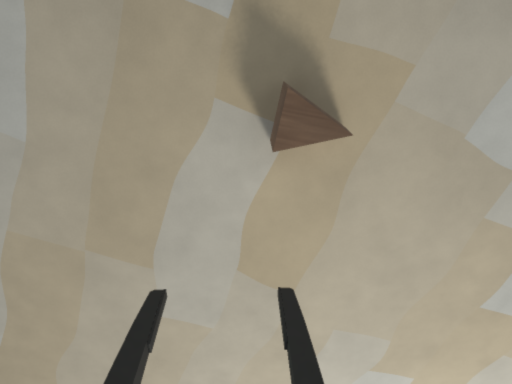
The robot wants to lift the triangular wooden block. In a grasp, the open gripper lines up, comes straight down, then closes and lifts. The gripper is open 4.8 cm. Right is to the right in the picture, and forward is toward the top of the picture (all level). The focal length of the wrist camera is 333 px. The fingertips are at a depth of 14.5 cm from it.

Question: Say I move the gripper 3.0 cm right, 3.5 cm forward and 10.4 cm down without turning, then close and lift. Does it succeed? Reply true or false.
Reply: false

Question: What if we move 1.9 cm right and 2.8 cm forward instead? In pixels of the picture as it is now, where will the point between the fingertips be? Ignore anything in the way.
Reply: (267, 237)

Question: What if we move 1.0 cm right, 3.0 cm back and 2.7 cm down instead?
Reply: (246, 298)

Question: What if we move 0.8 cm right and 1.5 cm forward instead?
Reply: (240, 263)
